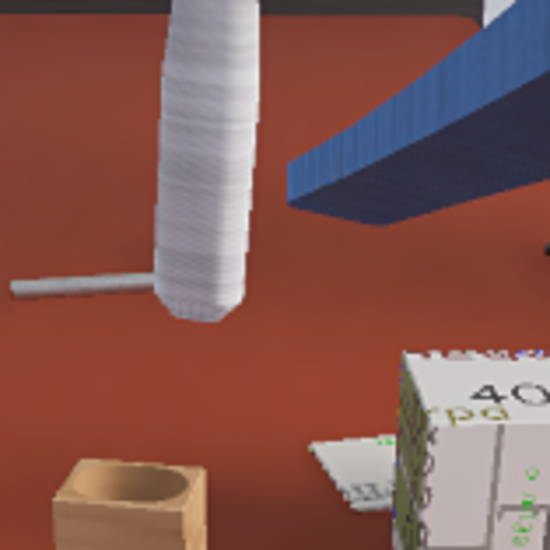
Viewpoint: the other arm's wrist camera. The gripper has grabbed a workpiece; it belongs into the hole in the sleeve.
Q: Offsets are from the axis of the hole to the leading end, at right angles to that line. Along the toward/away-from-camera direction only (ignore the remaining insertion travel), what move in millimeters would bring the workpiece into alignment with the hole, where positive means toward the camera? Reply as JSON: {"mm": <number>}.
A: {"mm": 8}

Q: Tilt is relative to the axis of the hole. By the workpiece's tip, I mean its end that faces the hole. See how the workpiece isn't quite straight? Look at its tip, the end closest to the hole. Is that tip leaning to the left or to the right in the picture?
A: Left

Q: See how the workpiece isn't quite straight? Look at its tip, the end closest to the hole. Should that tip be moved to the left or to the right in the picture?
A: Right

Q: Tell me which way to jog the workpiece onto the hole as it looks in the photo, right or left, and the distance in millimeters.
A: Left, 13 millimeters

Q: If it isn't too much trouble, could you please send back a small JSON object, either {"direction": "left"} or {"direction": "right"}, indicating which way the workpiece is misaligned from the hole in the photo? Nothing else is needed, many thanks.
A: {"direction": "right"}

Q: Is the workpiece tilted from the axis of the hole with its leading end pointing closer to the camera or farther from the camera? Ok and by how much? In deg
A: Farther, 6.1 deg

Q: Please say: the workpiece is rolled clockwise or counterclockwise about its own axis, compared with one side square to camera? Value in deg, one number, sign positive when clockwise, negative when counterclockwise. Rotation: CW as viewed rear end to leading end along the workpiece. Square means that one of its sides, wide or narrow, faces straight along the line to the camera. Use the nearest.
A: 12.3
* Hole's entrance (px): (130, 482)
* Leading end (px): (196, 313)
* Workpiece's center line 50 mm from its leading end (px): (214, 26)
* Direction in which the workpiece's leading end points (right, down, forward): [-0.08, 0.82, 0.57]
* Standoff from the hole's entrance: 30 mm
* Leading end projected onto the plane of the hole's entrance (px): (198, 463)
